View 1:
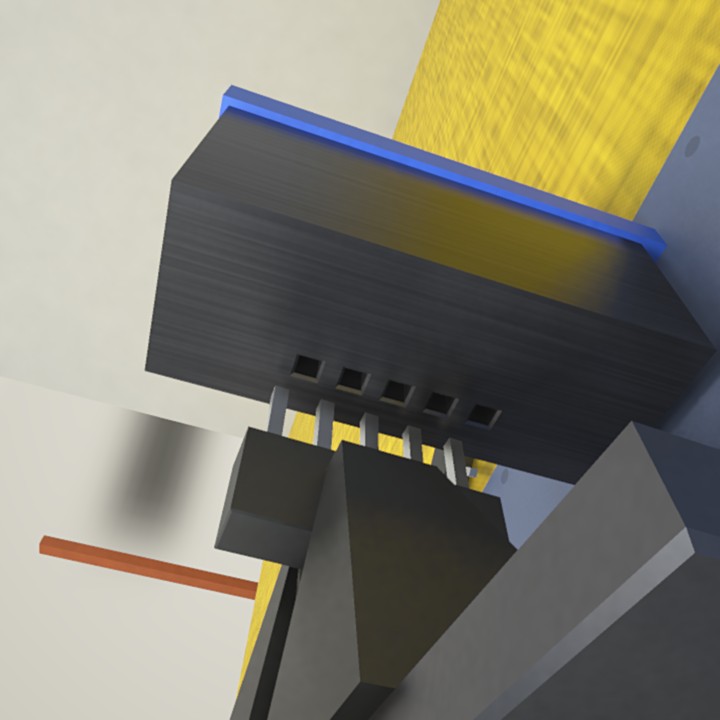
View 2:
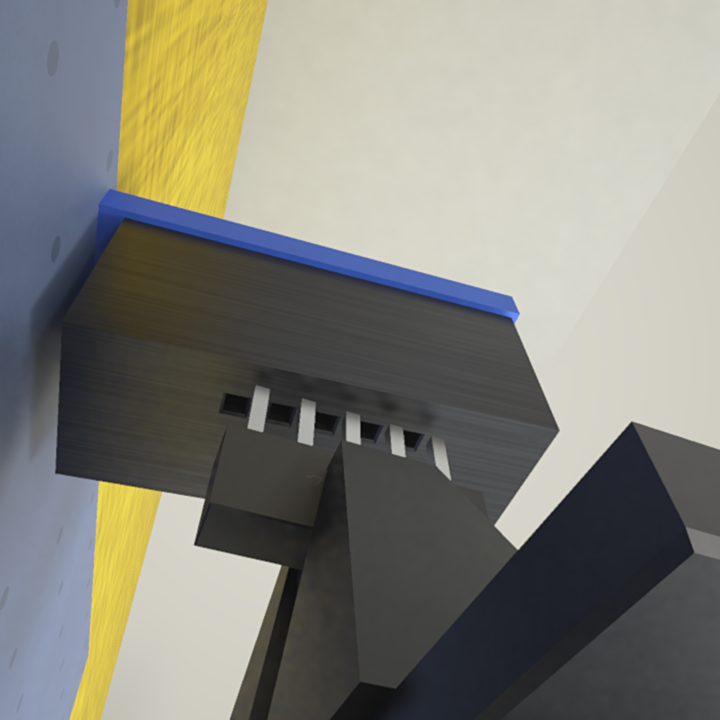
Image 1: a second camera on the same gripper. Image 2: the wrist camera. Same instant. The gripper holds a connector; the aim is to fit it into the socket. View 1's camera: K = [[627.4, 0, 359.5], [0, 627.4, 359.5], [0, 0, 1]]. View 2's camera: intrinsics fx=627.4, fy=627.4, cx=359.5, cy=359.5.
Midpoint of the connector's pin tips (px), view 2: (350, 418)
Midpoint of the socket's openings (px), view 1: (397, 393)
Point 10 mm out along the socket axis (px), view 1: (397, 433)
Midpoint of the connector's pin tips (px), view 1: (369, 419)
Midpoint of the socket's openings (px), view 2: (324, 423)
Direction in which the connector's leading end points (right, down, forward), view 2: [-0.01, -0.59, 0.81]

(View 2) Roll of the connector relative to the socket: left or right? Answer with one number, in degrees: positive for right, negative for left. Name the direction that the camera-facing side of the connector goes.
+4

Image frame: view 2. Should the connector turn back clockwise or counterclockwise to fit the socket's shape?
counterclockwise
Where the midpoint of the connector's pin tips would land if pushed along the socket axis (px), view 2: (350, 407)
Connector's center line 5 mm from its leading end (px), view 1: (369, 439)

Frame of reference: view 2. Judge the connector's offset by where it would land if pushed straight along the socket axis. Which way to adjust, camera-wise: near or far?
Far.

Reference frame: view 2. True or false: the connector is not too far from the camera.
True
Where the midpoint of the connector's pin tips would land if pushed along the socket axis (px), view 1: (369, 408)

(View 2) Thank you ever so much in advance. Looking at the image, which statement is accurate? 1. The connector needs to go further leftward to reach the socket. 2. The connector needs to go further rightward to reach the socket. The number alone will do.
1

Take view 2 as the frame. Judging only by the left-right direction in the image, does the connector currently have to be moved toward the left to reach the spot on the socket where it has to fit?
Yes

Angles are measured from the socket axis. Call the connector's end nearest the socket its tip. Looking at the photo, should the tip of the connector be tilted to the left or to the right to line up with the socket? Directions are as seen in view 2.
To the left.
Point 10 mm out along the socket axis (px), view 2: (323, 465)

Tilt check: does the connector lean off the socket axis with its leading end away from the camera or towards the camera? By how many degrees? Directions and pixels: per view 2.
Away, 1°
